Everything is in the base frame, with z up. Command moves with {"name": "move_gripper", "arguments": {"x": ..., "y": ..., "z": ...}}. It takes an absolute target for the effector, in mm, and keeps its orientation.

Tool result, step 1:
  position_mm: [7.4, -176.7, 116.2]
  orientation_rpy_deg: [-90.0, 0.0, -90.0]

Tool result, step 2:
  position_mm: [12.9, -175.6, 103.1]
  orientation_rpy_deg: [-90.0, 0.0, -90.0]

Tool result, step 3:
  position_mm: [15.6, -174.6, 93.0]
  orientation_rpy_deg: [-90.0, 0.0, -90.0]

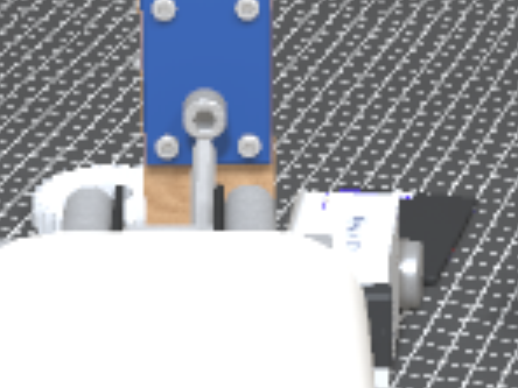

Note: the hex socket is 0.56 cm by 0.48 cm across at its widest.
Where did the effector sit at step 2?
[12.9, -175.6, 103.1]
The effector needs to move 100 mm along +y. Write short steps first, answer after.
Now at [15.6, -174.6, 93.0]
Move by [0.0, 100.0, 0.0]
x: 15.6 + 0.0 = 15.6
y: -174.6 + 100.0 = -74.6
z: 93.0 + 0.0 = 93.0
So: {"name": "move_gripper", "arguments": {"x": 15.6, "y": -74.6, "z": 93.0}}
